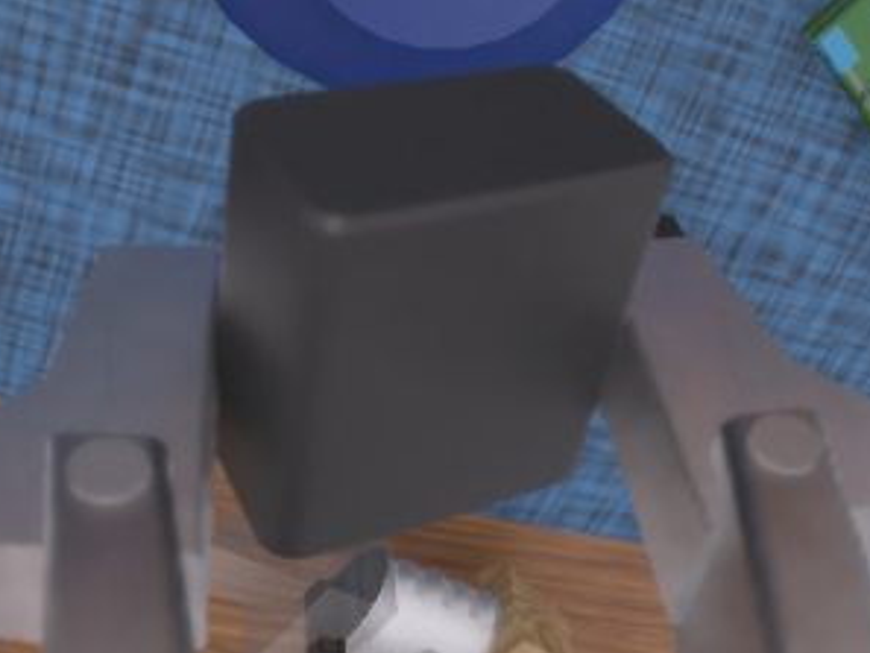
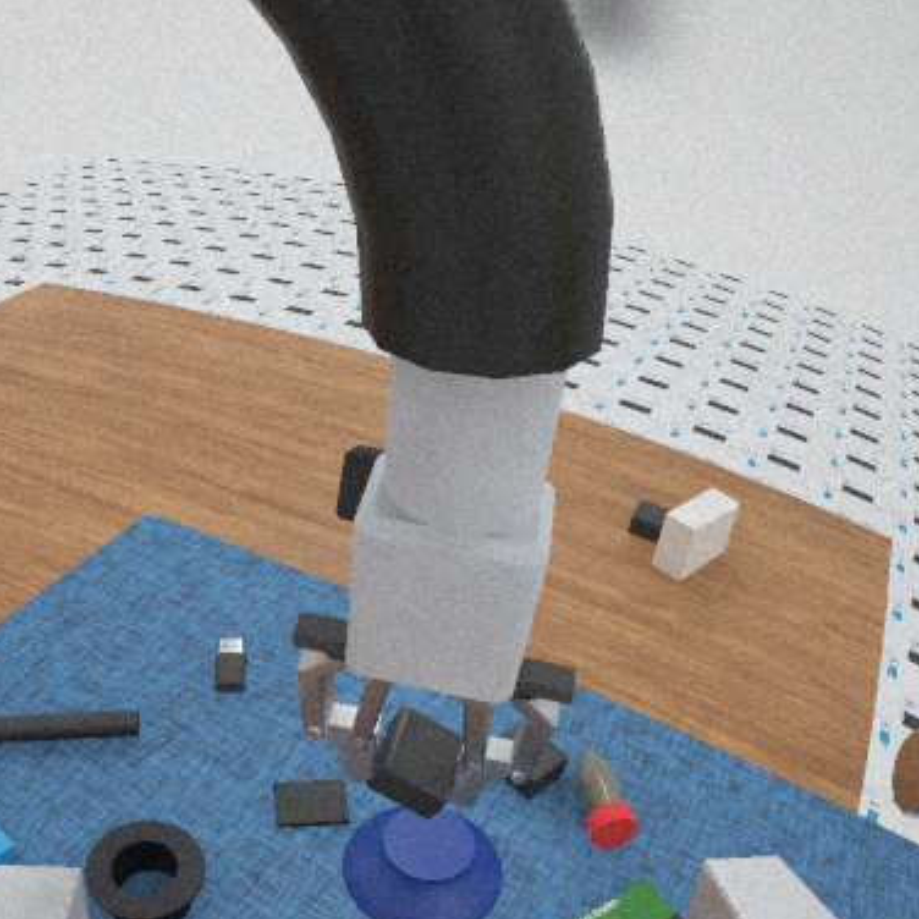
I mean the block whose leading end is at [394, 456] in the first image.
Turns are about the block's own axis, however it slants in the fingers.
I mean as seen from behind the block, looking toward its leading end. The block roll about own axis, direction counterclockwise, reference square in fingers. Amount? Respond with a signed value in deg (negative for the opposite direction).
21

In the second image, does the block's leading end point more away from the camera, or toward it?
Toward

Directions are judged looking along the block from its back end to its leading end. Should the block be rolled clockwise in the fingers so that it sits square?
Yes

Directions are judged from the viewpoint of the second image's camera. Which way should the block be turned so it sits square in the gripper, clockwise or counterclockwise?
Counterclockwise

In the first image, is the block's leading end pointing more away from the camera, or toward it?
Away
